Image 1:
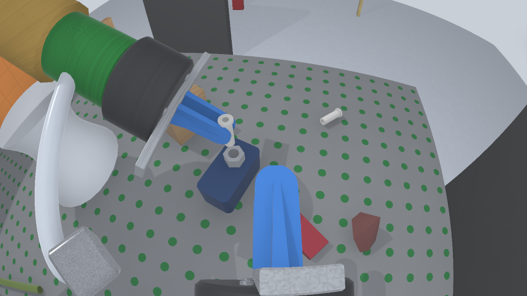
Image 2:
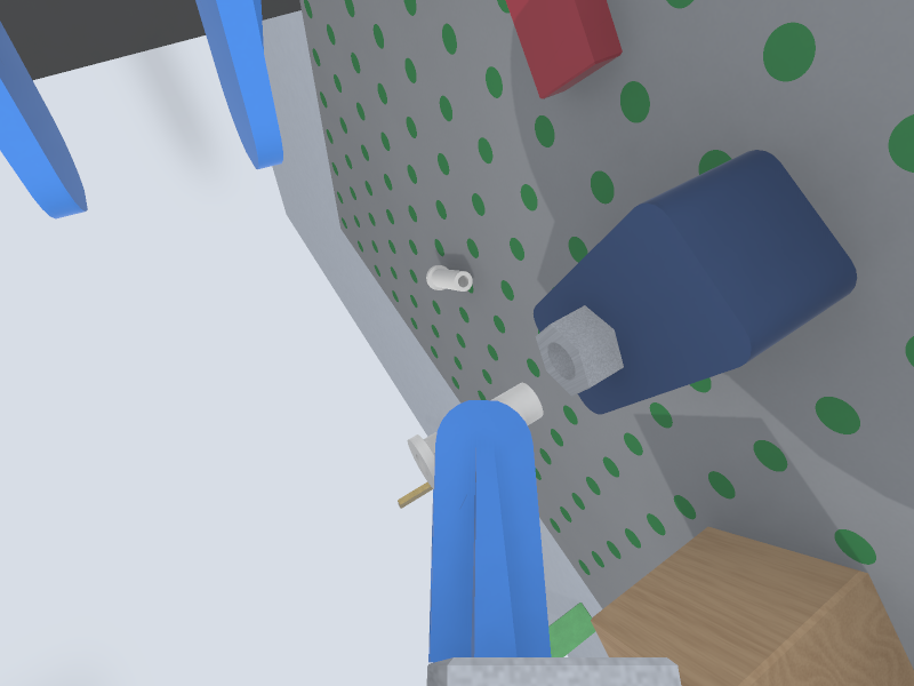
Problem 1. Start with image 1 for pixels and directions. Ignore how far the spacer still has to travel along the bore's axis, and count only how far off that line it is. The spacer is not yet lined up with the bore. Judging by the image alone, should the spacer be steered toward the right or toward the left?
Toward the right
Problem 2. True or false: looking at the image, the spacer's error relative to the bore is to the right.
False
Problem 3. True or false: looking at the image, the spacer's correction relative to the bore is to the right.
True
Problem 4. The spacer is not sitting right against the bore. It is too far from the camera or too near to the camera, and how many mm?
Too far from the camera, by 4.1 mm.
